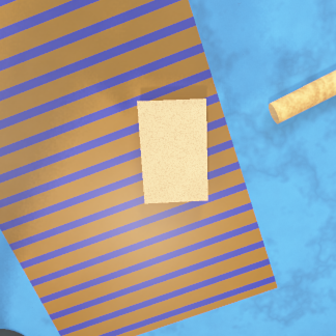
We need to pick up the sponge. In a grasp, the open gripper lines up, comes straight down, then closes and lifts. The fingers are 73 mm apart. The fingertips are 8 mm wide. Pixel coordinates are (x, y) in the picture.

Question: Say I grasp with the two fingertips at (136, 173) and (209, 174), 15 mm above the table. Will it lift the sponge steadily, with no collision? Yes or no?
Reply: Yes
